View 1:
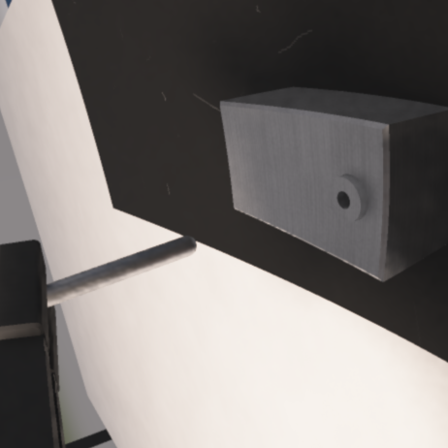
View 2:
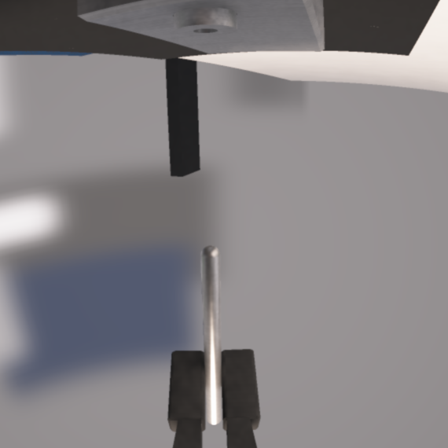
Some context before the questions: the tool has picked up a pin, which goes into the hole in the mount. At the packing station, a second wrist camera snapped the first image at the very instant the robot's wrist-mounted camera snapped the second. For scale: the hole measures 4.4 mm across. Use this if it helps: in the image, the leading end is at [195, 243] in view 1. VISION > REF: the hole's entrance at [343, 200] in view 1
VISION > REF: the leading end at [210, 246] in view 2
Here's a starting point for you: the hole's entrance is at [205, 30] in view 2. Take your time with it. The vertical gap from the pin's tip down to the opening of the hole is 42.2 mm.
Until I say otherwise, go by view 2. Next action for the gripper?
Shift the pin 3 mm nearer to the camera. Then push it straight in.
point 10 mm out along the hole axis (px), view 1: [316, 210]
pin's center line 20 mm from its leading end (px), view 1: [105, 274]
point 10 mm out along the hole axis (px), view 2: [207, 84]
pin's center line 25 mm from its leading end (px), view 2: [212, 343]
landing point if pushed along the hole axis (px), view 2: [204, 33]
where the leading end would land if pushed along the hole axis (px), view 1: [335, 192]

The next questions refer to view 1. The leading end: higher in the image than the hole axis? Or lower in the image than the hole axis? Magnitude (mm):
2 mm higher

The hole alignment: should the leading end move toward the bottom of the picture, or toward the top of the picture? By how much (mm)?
2 mm down

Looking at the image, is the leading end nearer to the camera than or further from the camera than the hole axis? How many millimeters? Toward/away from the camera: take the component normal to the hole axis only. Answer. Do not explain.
2 mm further
